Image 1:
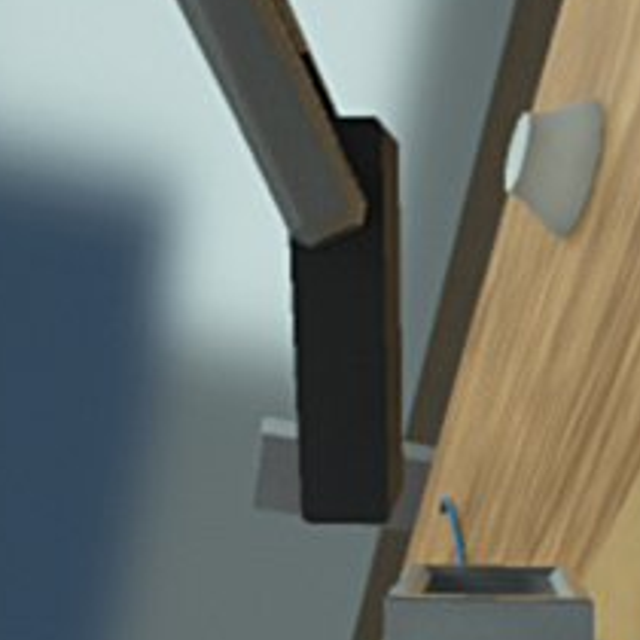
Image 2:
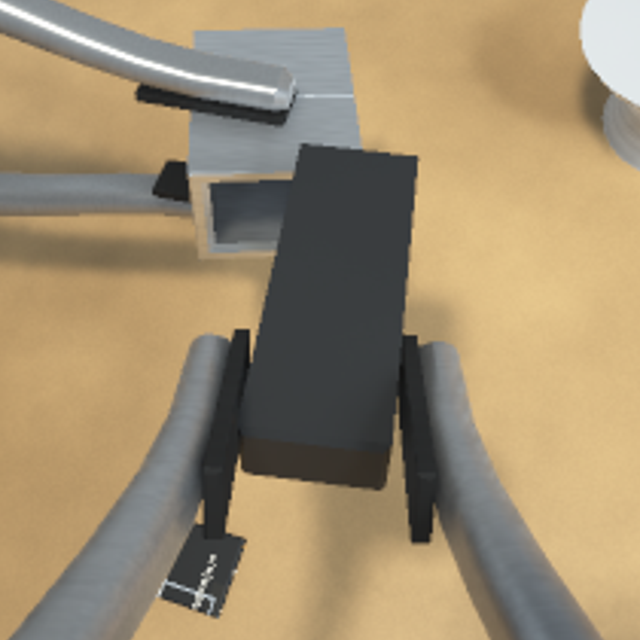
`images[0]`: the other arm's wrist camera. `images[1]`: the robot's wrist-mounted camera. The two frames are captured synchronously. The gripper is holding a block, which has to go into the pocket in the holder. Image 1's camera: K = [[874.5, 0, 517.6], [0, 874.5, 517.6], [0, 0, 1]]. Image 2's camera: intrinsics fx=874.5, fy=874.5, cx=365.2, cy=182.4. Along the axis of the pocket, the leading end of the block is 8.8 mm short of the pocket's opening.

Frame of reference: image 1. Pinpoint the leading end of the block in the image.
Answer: [356, 507]

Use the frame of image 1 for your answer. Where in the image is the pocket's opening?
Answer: [490, 578]

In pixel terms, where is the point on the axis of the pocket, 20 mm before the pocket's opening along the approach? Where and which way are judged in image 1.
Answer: [493, 435]

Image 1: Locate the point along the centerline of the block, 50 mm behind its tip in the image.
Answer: [346, 158]

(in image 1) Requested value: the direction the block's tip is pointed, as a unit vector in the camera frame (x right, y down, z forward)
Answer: [-0.02, 0.96, 0.28]

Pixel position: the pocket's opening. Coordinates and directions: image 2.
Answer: [278, 216]

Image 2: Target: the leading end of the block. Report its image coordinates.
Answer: [358, 171]

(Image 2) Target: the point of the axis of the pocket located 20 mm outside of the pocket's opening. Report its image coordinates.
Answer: [282, 299]

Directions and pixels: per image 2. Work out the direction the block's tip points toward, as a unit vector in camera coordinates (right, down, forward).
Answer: [0.10, -0.71, 0.69]

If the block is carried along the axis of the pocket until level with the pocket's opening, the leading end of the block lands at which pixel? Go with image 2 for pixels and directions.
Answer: [353, 136]

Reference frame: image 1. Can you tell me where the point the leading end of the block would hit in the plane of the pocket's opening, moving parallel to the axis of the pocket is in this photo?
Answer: [355, 563]

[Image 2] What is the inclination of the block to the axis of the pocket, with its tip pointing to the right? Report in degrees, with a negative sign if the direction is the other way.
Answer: 12

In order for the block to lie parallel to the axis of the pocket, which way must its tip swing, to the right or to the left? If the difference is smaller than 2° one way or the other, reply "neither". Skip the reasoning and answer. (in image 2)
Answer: Left

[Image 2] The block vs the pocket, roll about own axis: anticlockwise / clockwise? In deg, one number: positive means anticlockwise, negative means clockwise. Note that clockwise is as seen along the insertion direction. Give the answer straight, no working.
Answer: 0

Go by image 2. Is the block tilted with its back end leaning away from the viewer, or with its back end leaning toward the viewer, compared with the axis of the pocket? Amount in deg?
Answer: Toward, 1°

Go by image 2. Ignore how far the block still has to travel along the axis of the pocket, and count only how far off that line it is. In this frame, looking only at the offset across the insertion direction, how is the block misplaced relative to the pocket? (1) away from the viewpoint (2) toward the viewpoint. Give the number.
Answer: 2

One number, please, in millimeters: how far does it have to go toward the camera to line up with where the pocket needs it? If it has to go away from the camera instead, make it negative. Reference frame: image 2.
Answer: -19.8 mm

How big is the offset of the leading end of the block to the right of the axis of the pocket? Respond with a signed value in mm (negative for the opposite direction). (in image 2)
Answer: 15.4

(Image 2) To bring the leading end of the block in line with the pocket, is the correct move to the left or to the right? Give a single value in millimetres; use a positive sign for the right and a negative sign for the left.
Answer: -15.4

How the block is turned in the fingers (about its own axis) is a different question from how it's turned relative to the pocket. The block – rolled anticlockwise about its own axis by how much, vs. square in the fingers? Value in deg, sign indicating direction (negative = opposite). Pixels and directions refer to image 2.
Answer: 0
